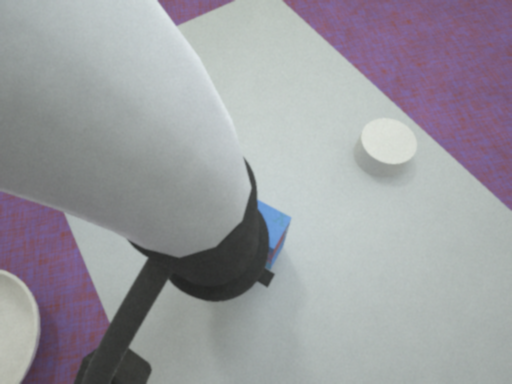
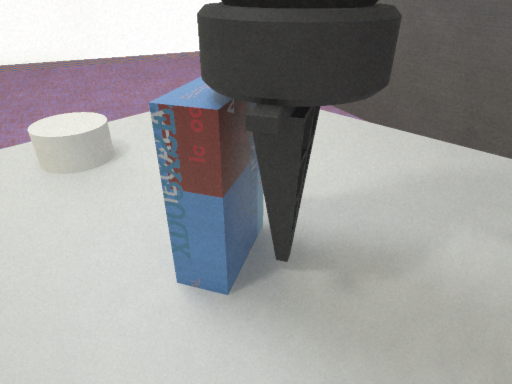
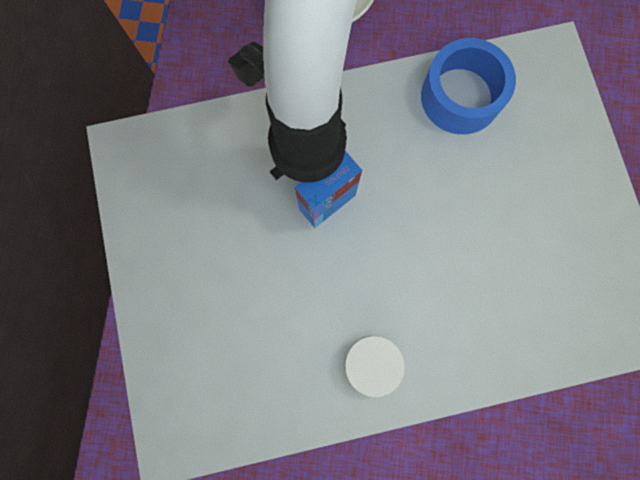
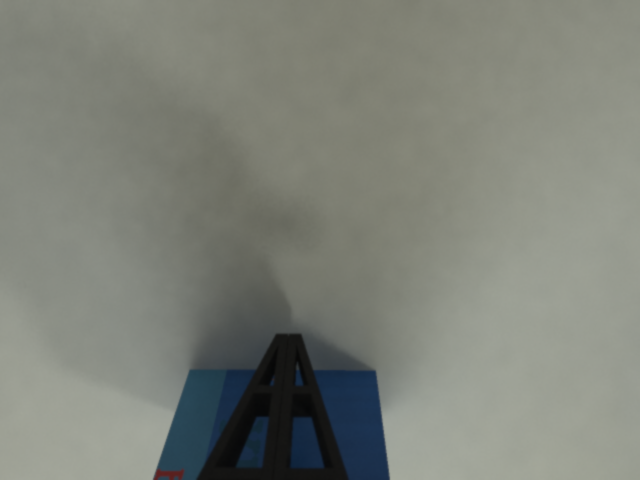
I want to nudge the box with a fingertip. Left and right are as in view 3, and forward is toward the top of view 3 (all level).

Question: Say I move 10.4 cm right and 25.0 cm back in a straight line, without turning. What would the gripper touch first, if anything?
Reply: The box
